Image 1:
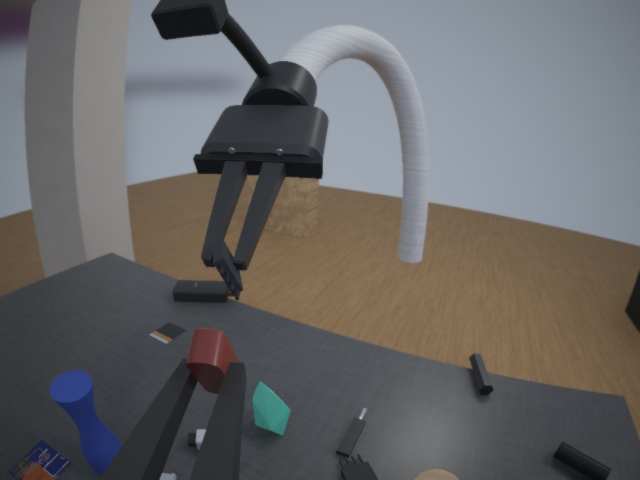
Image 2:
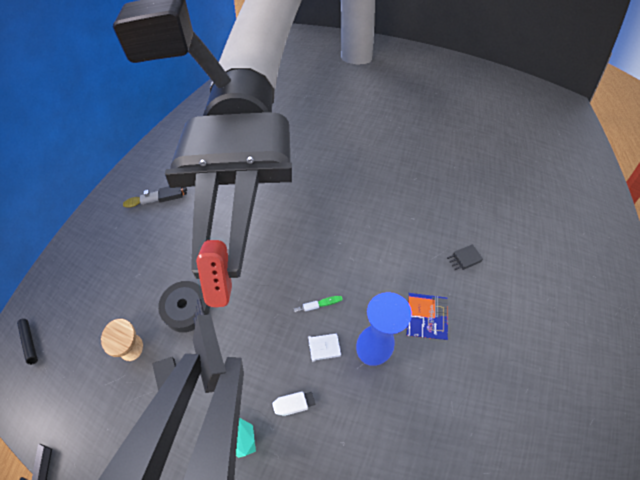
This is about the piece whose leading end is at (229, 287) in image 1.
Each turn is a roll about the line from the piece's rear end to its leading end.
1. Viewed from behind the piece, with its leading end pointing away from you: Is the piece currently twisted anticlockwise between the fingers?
no

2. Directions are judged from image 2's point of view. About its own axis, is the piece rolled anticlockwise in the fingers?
no

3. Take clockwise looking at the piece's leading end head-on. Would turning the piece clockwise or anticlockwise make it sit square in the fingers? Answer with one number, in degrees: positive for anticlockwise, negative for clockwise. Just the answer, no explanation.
-24

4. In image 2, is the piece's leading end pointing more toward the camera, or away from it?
away

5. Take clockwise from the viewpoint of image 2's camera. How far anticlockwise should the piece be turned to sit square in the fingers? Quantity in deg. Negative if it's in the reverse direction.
24
